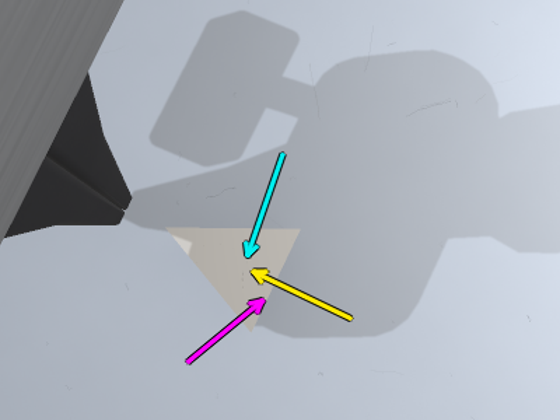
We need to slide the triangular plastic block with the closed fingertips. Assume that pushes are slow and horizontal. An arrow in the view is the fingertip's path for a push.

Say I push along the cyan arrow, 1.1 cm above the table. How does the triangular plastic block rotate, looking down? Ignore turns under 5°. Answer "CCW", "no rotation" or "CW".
CW
